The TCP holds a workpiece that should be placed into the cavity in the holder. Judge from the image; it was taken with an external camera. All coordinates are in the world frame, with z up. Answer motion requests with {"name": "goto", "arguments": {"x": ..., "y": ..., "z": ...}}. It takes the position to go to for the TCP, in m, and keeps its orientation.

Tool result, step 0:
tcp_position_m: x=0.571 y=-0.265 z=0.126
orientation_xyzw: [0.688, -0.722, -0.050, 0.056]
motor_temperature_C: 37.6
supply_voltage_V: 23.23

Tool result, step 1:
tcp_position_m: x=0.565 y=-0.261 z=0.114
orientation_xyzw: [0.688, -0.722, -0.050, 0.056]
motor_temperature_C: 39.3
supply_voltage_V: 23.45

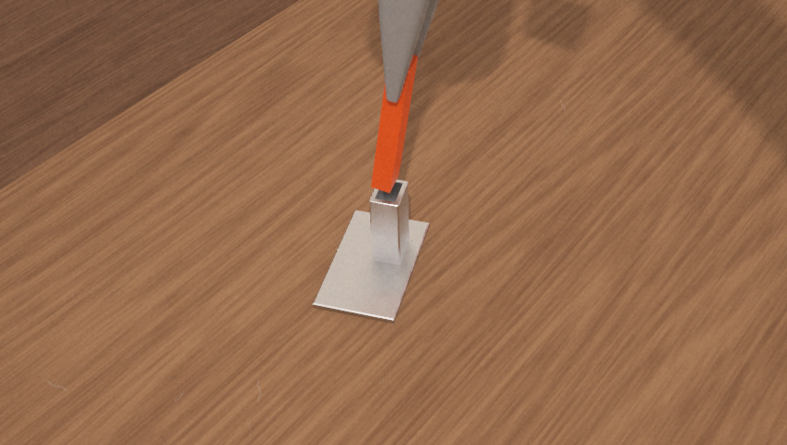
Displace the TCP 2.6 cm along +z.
{"name": "goto", "arguments": {"x": 0.565, "y": -0.261, "z": 0.140}}

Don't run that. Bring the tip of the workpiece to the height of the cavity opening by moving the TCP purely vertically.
{"name": "goto", "arguments": {"x": 0.565, "y": -0.261, "z": 0.107}}

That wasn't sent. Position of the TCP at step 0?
x=0.571 y=-0.265 z=0.126
